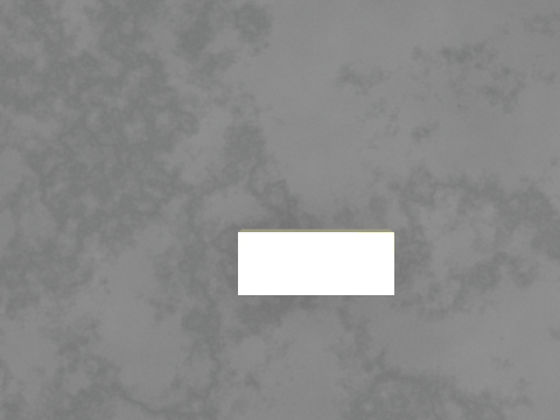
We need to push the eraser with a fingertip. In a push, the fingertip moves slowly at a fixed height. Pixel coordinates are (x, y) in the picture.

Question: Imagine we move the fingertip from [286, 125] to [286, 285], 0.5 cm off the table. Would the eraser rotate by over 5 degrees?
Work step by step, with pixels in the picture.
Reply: In the picture, it goes mostly down.
The center of mass is at [315, 261].
The push's line passes left of the center of mass.
Pushing down, left of the center of mass, turns it counterclockwise.
Answer: Yes
